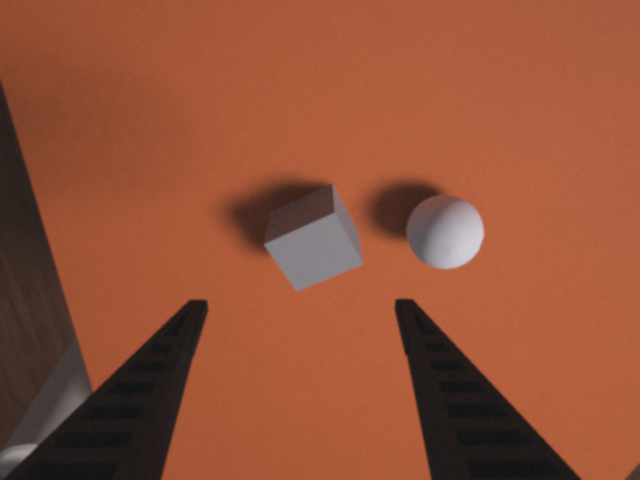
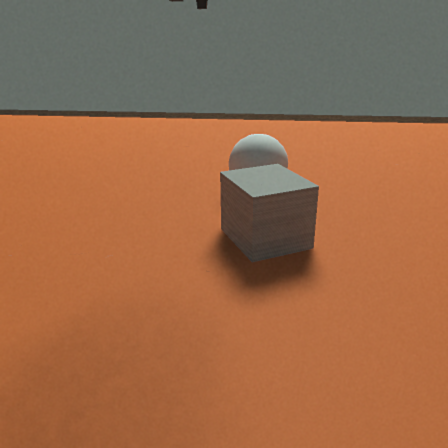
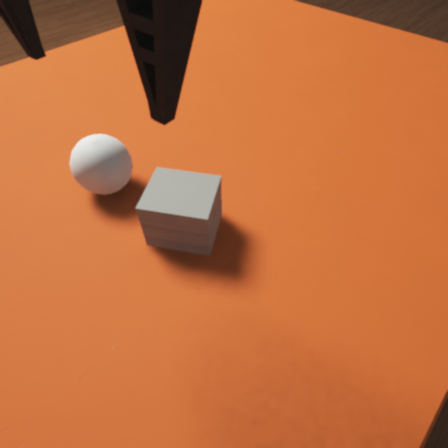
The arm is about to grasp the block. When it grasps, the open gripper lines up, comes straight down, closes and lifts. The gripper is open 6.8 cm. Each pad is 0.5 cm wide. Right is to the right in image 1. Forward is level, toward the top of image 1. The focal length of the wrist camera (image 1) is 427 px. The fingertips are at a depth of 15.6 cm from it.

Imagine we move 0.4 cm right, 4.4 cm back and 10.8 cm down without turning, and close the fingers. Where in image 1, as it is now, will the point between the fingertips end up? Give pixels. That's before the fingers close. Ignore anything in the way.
[314, 243]

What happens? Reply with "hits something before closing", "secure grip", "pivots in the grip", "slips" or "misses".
secure grip

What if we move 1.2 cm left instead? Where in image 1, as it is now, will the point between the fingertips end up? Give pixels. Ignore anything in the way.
[267, 303]

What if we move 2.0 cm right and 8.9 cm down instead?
[342, 194]

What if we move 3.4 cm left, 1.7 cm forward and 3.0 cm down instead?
[218, 222]

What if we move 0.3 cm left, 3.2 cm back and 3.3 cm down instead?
[299, 307]

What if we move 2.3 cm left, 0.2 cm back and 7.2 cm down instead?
[260, 212]

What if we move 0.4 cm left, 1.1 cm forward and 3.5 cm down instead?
[293, 229]

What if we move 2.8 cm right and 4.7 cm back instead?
[369, 387]

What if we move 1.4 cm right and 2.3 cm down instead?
[336, 266]
